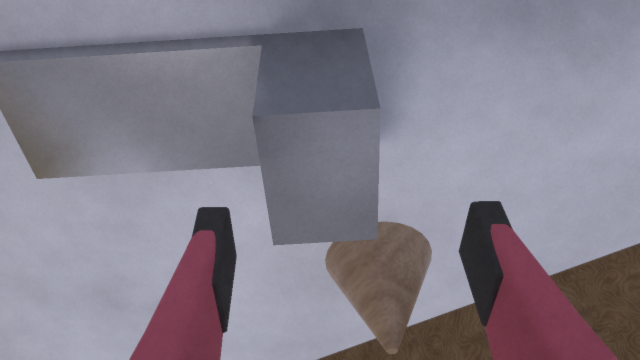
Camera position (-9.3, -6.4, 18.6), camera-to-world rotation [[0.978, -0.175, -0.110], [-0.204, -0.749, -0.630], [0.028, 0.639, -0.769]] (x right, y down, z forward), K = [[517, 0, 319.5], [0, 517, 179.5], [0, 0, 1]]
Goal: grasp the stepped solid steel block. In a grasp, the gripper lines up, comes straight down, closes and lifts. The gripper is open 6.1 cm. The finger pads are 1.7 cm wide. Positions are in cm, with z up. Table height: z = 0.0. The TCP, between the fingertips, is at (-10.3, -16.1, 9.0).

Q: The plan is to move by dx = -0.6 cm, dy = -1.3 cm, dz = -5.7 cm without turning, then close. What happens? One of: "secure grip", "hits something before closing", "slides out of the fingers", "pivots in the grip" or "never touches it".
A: secure grip

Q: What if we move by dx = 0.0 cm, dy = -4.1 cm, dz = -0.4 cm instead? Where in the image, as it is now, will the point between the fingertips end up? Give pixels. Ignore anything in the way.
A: (369, 308)
